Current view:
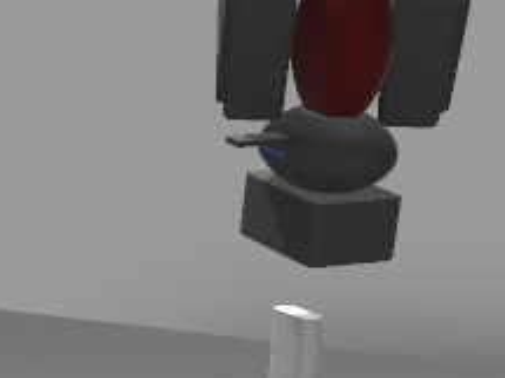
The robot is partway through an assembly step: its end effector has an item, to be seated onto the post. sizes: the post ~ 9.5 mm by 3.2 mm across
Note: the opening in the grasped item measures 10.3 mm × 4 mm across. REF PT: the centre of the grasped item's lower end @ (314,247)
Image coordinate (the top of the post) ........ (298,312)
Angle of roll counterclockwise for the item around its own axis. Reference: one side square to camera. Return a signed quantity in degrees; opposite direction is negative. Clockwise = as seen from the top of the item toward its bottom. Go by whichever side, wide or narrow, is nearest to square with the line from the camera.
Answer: +32

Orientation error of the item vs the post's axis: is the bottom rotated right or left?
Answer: left

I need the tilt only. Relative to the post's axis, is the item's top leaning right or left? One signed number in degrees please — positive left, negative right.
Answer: -3

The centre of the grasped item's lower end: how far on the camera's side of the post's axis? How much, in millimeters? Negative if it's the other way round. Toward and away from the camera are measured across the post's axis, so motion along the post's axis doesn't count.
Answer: +2.2

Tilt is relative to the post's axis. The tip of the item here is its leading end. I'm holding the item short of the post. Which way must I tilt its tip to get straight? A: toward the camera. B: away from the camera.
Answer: A

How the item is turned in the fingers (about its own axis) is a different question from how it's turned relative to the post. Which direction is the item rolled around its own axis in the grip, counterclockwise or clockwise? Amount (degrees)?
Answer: 30° counterclockwise

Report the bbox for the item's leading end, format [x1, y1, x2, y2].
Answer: [237, 226, 395, 269]

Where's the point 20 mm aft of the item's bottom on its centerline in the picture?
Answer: (334,93)

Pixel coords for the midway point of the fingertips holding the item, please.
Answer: (338,63)

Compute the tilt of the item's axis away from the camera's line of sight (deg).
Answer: 76

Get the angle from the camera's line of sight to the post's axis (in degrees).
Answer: 78

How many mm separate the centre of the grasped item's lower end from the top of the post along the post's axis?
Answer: 9.2 mm

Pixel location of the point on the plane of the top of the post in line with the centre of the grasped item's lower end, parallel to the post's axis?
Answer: (308,315)
